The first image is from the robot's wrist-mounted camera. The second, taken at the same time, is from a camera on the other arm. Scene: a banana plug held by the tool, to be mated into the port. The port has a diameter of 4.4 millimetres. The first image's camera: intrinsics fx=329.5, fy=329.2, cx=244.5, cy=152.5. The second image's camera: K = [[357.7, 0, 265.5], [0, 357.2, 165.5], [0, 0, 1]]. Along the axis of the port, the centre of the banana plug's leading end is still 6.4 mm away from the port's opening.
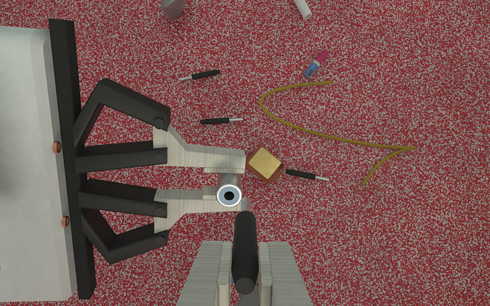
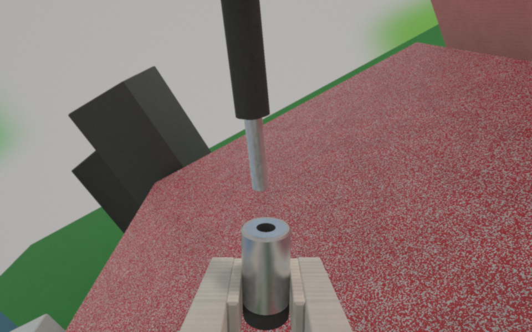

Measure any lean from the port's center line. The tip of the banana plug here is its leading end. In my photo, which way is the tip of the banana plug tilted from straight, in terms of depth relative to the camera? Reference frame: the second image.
Away from the camera
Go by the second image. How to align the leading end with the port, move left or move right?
right
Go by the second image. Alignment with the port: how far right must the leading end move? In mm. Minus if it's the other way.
+1
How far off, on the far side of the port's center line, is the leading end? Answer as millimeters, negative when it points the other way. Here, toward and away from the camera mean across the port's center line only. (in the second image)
+7
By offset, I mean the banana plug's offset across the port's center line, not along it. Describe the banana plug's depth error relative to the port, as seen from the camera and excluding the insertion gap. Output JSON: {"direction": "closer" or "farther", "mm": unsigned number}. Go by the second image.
{"direction": "farther", "mm": 7}
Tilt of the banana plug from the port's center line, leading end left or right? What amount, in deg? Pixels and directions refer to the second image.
5.4 degrees right
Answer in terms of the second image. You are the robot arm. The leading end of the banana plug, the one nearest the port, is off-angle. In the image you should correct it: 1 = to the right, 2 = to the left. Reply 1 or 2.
2
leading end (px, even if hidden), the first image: (245, 201)
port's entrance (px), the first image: (229, 195)
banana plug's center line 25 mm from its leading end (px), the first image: (245, 229)
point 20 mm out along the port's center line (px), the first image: (229, 220)
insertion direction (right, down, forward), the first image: [-0.04, -0.33, 0.94]
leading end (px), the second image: (260, 189)
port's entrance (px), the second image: (266, 227)
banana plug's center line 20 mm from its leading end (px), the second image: (251, 105)
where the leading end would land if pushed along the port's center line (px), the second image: (261, 214)
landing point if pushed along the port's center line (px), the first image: (245, 194)
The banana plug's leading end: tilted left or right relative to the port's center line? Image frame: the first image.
right
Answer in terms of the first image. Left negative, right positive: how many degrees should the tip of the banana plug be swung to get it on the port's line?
-2.6°
